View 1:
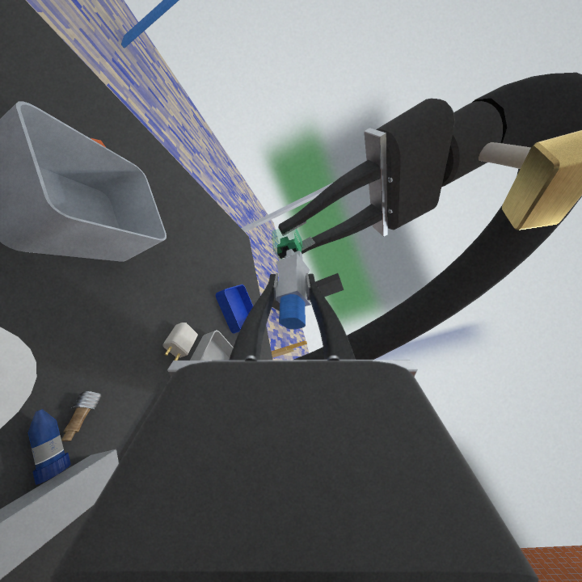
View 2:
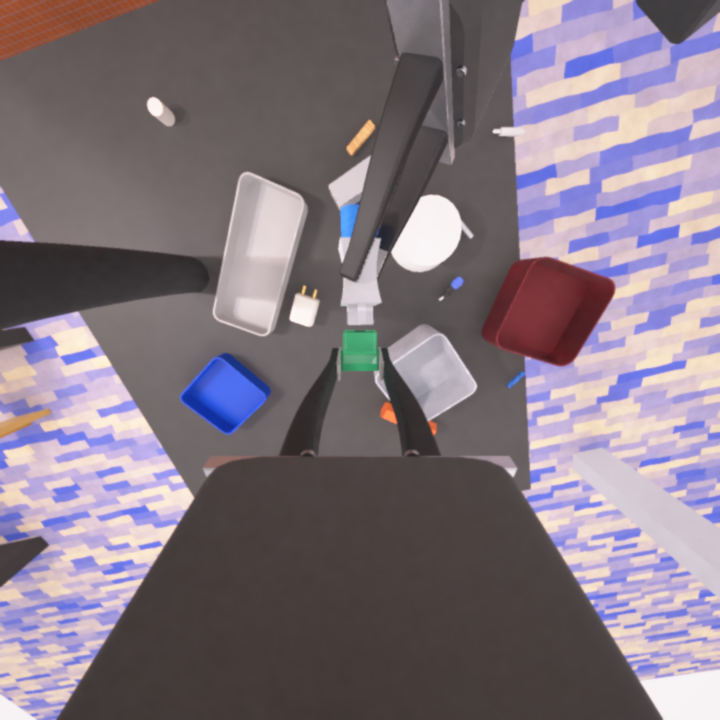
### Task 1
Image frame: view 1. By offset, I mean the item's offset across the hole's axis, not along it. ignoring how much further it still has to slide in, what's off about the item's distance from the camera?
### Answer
it's too close
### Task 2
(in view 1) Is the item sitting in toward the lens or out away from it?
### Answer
in
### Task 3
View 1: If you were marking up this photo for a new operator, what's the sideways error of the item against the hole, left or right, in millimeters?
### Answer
Right, 6 mm
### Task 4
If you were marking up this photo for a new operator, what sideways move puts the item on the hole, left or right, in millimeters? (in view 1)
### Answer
Left, 6 mm
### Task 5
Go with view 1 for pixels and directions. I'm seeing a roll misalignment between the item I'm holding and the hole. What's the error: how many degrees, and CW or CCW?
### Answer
8° CCW
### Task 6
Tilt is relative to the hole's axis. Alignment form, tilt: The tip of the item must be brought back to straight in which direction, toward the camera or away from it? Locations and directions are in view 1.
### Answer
The tip must be brought back 2° away from the camera.
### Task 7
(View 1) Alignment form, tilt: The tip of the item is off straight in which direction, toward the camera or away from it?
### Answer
The tip is off straight by 2° toward the camera.
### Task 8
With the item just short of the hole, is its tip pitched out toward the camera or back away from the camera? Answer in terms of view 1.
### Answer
Out toward the camera
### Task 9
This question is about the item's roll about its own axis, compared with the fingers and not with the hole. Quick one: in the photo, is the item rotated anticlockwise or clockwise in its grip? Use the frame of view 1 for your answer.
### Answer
It's rotated anticlockwise in its grip.
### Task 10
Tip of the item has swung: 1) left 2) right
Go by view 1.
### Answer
2
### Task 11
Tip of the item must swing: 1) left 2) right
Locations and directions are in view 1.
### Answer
1
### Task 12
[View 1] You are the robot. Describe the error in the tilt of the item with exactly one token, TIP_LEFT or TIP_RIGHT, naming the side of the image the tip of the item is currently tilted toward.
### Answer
TIP_RIGHT
